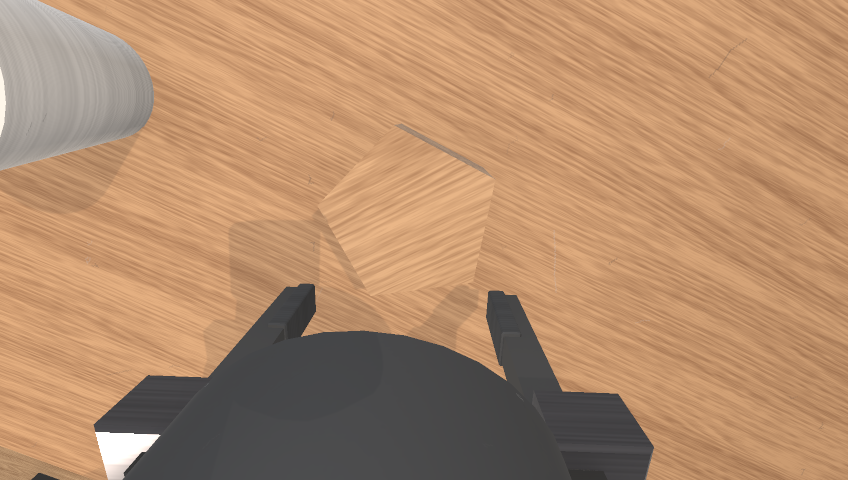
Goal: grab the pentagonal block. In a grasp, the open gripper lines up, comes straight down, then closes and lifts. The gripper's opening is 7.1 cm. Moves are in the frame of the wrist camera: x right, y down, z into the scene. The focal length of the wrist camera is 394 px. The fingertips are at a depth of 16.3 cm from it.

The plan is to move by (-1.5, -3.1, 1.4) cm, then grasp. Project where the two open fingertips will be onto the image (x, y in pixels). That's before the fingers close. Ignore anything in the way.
(291, 223) and (449, 229)

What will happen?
A finger hits the pentagonal block on the way in.

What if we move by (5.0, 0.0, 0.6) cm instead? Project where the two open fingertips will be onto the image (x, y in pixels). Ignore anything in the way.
(436, 296) and (602, 302)

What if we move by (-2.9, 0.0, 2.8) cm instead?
(271, 289) and (417, 294)
